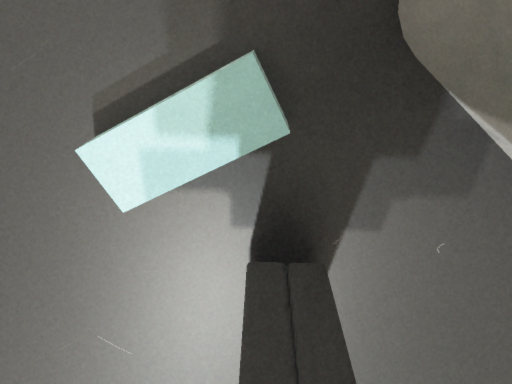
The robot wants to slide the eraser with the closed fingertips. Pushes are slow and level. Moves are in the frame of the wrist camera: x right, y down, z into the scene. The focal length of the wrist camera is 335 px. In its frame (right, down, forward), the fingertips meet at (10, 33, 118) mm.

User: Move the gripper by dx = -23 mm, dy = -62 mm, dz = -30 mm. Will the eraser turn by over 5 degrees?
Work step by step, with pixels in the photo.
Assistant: The push goes from (284, 285) to (207, 78).
In the photo, it goes mostly up.
The center of mass is at (185, 135).
The push's line passes right of the center of mass.
Pushing up, right of the center of mass, turns it counterclockwise.
Answer: Yes.
